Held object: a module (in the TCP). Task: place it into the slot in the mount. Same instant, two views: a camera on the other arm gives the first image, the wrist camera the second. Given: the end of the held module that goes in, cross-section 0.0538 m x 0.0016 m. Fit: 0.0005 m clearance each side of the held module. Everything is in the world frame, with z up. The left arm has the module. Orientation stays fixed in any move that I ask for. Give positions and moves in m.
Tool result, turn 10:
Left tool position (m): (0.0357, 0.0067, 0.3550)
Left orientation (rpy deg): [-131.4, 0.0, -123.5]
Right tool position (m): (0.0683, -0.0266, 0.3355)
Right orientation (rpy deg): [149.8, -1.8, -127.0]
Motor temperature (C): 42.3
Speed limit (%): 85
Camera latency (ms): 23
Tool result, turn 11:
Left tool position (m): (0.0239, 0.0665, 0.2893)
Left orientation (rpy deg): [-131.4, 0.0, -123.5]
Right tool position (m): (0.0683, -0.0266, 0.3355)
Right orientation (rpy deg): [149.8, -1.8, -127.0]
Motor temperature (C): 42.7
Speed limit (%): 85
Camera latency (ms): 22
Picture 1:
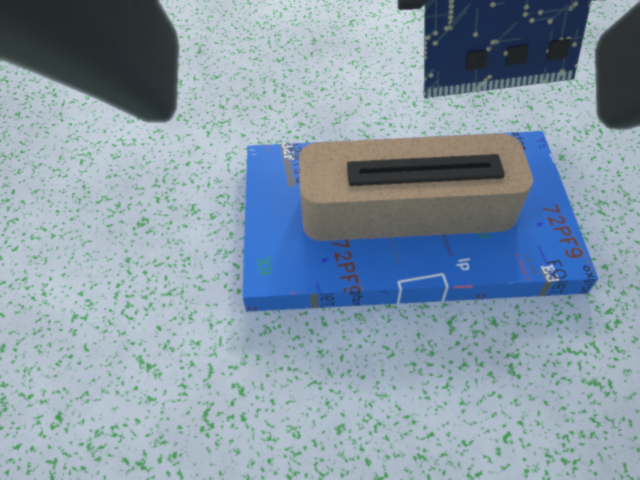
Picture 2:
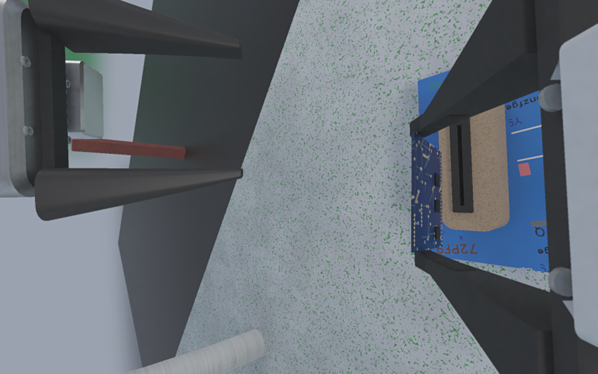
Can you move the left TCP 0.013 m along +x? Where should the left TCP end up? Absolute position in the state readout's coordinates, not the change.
(0.0369, 0.0665, 0.2893)
